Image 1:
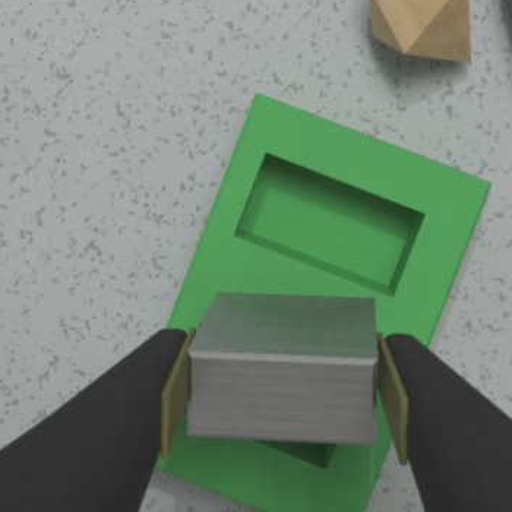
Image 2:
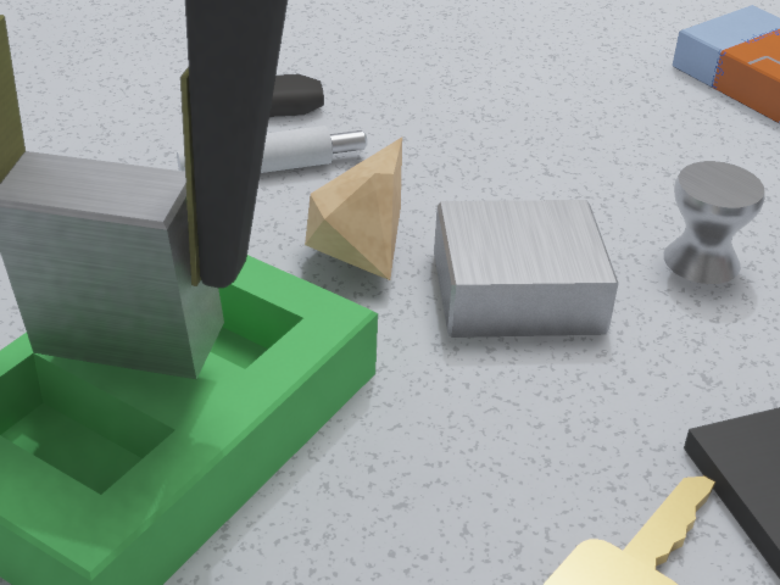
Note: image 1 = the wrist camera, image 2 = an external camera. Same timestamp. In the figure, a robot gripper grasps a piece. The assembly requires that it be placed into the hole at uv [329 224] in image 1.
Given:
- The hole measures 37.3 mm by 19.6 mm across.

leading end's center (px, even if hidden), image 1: [295, 329]
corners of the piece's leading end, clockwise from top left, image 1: [221, 295], [370, 300], [369, 364], [221, 357]
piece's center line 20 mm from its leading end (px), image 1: [288, 362]
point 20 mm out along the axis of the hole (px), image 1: [330, 237]
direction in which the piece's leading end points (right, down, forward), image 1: [0.09, -0.10, 0.99]
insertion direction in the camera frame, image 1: [0.04, 0.00, 1.00]
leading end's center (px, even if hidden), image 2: [130, 340]
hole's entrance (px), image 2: [204, 309]
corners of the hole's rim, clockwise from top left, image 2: [106, 300], [168, 255], [304, 318], [245, 369]
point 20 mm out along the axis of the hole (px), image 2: [199, 231]
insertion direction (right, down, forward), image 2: [-0.04, 0.78, 0.62]
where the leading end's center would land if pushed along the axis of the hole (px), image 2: [134, 368]
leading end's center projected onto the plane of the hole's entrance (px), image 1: [295, 321]
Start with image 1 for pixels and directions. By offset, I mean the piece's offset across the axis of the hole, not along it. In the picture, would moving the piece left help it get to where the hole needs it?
No
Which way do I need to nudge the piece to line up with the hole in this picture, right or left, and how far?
Right, 7.3 mm
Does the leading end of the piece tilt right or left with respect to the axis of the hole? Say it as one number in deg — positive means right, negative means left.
3
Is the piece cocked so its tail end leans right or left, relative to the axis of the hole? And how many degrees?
3° left
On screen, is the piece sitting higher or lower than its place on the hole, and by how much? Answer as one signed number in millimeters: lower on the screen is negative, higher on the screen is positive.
-21.2 mm
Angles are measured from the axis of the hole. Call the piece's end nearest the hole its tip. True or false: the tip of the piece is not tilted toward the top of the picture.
False
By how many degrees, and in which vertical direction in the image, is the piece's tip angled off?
5° up
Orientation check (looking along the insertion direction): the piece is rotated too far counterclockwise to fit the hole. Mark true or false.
True
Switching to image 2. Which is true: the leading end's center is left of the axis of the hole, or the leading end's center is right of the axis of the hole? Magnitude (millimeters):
15.3 mm left
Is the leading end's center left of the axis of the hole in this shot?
yes
